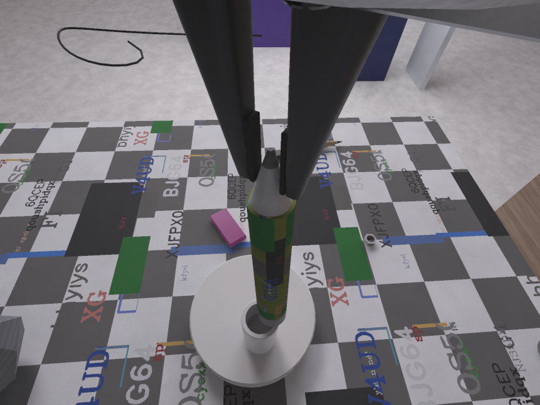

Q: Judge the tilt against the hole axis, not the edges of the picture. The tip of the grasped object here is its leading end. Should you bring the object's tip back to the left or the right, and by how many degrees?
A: The left, 3°

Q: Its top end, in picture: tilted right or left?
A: left

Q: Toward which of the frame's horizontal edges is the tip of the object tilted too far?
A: Toward the bottom edge

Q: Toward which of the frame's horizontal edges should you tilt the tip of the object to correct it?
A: Toward the top edge

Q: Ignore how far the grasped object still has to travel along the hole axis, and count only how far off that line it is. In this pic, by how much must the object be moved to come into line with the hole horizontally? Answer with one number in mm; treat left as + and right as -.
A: +6.2 mm

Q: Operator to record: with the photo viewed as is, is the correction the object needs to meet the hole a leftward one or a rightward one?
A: Leftward

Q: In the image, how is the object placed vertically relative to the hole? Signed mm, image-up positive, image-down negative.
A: +2.1 mm
